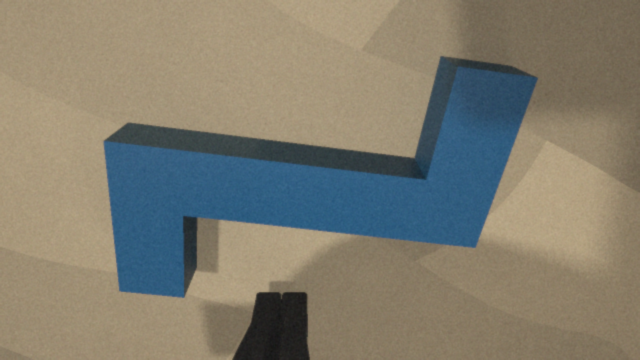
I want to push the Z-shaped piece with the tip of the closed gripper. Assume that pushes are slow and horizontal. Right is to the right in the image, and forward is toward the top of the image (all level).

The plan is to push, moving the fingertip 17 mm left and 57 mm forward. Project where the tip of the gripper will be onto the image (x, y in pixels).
(193, 116)

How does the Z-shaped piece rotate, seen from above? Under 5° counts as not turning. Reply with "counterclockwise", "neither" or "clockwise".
clockwise
